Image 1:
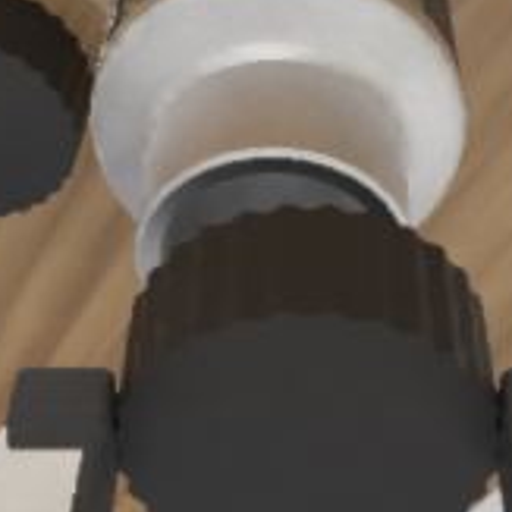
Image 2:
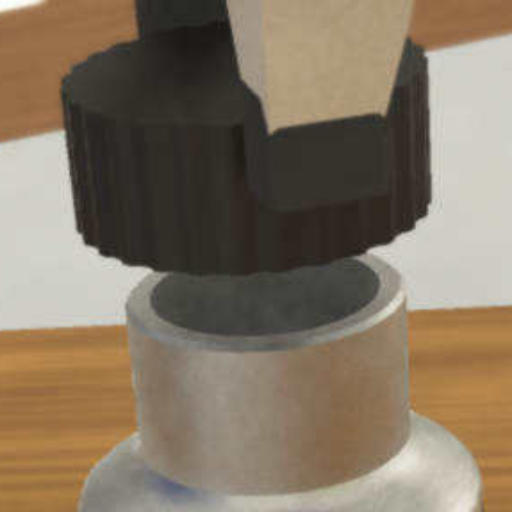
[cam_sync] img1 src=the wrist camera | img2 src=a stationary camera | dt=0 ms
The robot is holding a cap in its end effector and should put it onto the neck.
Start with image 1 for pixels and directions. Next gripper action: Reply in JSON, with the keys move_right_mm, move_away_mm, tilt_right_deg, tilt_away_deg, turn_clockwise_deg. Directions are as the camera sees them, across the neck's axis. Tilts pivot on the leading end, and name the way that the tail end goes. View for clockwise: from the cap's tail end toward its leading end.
{"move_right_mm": -4.0, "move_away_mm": -1.6, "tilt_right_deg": 0, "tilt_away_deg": 0, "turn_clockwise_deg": 0}

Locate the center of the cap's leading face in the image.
x=307, y=342

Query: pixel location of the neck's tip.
x=274, y=264

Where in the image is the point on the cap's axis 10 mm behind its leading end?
x=307, y=408

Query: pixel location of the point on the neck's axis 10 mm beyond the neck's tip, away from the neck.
x=272, y=322

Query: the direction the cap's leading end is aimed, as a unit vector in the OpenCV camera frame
[0.00, -0.64, 0.77]

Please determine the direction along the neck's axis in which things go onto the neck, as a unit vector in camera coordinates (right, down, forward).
[0.00, -0.64, 0.77]

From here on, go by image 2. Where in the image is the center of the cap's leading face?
x=253, y=209

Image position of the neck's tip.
x=264, y=289

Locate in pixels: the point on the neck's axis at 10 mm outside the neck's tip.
x=258, y=209

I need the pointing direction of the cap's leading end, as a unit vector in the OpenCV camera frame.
[0.08, 0.85, 0.52]

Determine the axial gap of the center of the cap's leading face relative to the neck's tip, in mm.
11.6

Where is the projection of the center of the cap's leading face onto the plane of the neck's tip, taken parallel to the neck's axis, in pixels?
x=260, y=304

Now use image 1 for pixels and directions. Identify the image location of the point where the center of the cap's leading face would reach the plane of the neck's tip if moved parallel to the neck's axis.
x=307, y=274
